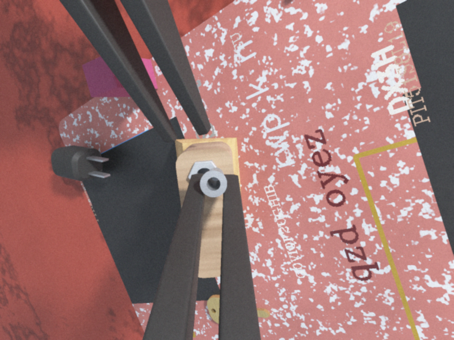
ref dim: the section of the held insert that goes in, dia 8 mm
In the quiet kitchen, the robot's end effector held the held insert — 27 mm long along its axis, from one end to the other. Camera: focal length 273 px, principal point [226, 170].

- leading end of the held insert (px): [215, 175]
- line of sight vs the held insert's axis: 7°
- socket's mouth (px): [204, 176]

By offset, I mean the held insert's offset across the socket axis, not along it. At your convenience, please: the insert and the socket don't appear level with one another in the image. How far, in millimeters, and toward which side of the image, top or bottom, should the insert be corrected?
Toward the bottom, 0.9 mm

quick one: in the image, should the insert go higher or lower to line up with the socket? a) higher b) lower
b

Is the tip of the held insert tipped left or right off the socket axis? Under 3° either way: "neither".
neither
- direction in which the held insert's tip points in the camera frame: [-0.01, -0.11, 0.99]

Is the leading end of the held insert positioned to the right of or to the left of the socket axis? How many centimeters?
right, 0.57 cm
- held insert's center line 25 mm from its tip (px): [213, 183]
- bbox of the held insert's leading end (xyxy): [207, 167, 223, 183]

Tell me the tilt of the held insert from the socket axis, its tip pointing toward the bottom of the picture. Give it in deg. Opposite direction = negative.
+7

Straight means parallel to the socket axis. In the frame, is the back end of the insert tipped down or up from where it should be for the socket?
up
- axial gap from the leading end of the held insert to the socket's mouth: 0.20 cm
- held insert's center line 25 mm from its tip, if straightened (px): [212, 190]
